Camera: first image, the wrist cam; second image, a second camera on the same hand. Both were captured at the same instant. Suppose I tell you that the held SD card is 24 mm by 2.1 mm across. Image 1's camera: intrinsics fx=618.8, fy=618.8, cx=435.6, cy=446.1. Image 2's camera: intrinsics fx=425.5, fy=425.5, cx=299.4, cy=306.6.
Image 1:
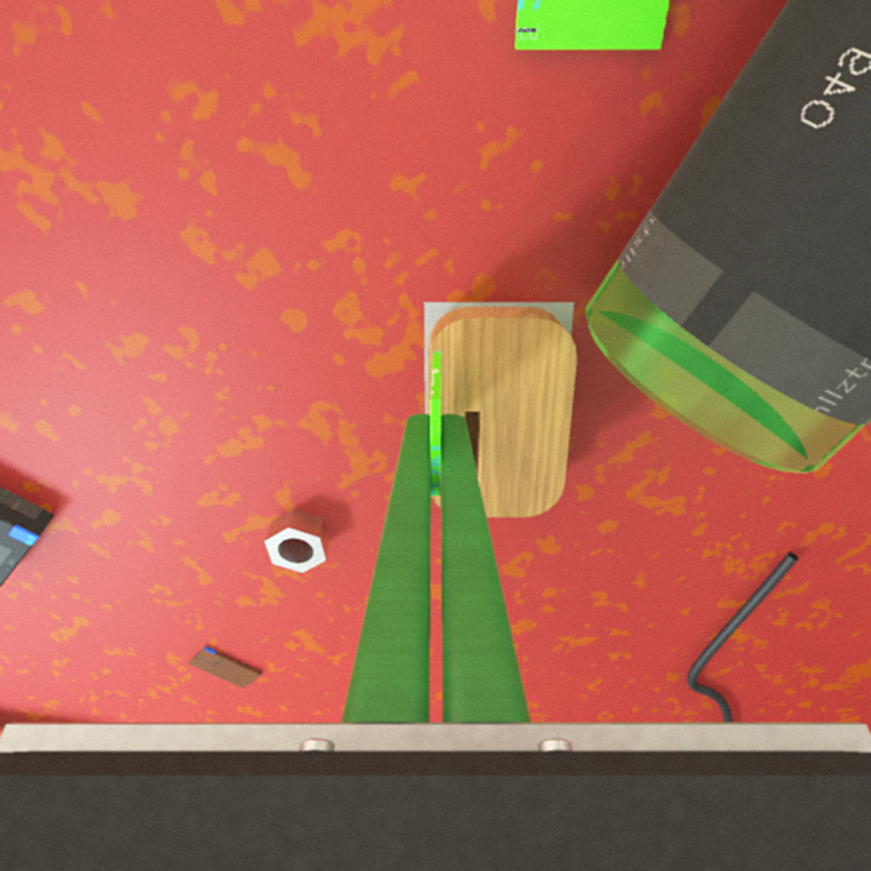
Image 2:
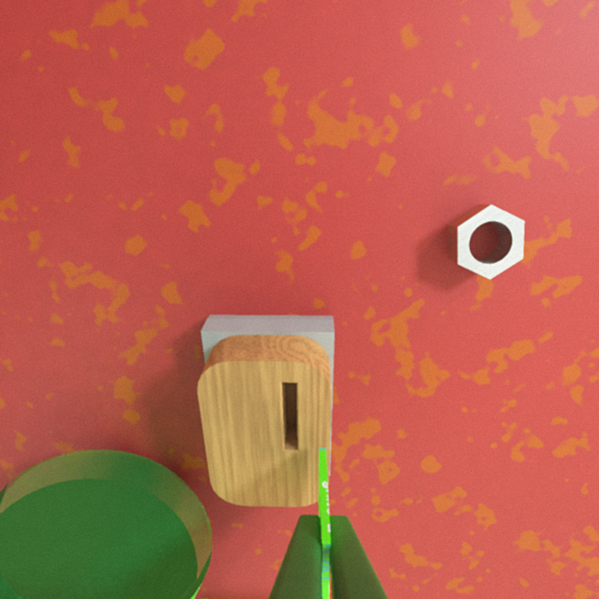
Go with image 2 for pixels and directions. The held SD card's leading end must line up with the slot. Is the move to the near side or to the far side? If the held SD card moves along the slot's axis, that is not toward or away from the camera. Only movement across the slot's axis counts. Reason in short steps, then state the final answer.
Image 2: leading end at (321, 477), slot at (290, 418)
Image 1: leading end at (437, 394), slot at (471, 454)
Let g be the gap along the axis, d the offset away from image 2's camera, and s the offset to the right in image 2
s ≈ 10.3 mm
In image 2 it looks 17.1 mm out along the axis: 0.66 g + 0.75 d - 0.04 s = 17.1
In image 1 it looks -17.0 mm out along the axis: 0.43 g - 0.89 d - 0.14 s = -17.0
Solving: g = 4.3 mm, d = 19.6 mm
Final answer: Near side
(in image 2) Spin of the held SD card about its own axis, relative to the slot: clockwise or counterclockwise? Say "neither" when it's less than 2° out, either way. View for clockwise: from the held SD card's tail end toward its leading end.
neither
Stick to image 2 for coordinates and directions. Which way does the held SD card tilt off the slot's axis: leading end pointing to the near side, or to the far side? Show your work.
If it were straight, the held SD card would be seen about 48° from end-on
It's seen about 45° from end-on
Its tail end leans 48 - 45 = 3° to the near side, so its leading end points to the far side
Final answer: Far side
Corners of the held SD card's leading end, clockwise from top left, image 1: (433, 351), (441, 351), (441, 434), (433, 434)
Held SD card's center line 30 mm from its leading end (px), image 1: (435, 446)
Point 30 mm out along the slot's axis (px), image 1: (478, 507)
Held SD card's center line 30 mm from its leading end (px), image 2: (325, 569)
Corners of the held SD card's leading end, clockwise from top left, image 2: (319, 447), (325, 447), (324, 505), (318, 505)
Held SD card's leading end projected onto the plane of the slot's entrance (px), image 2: (321, 466)
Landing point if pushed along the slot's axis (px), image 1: (437, 389)
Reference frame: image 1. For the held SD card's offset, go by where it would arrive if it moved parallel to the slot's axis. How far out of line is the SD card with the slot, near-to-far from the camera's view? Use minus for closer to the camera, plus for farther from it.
-20.5 mm
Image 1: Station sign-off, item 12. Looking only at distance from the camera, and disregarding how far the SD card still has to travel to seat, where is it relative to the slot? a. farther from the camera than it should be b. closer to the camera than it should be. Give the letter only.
b
